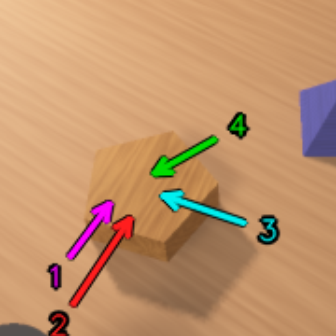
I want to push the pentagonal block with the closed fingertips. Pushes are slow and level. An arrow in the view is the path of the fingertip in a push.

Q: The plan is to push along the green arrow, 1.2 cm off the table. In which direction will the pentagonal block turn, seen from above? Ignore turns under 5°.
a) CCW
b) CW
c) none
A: a
